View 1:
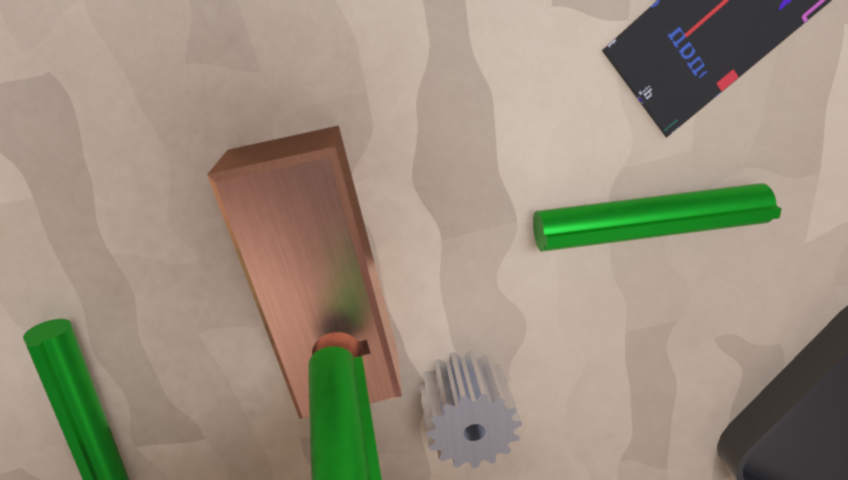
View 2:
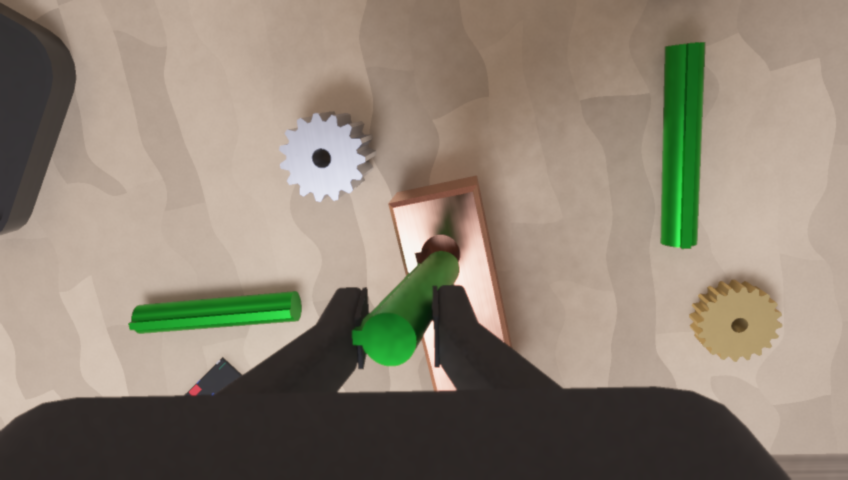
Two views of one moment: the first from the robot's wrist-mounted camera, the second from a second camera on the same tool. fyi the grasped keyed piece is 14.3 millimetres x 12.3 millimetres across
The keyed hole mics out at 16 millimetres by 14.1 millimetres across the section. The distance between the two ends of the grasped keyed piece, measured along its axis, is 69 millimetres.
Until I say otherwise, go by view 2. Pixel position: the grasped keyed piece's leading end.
[441, 269]
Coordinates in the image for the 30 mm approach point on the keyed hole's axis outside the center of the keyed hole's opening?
[433, 282]
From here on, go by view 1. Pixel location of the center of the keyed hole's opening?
[337, 353]
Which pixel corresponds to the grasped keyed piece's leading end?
[331, 364]
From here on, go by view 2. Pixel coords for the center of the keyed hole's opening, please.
[440, 254]
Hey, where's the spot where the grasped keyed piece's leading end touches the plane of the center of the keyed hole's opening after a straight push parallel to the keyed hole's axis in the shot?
[443, 261]
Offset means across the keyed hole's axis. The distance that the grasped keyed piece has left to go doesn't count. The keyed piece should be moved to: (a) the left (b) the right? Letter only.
a
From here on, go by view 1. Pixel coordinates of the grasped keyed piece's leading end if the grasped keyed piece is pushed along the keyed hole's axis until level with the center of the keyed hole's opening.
[333, 345]
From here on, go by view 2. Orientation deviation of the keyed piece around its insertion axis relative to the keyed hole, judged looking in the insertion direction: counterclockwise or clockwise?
clockwise
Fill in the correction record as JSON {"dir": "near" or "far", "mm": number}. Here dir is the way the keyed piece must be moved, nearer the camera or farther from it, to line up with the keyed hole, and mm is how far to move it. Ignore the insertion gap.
{"dir": "near", "mm": 2}
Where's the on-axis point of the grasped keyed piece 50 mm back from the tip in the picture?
[407, 314]
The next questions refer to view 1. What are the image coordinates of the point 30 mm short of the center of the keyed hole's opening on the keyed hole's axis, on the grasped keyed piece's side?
[331, 432]
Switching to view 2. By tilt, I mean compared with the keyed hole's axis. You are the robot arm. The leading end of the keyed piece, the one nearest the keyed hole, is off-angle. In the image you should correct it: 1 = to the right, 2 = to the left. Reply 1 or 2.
2
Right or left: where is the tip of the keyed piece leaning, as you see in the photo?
right
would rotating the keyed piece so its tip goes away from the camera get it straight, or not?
no
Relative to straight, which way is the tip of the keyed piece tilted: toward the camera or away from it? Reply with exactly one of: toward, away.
away
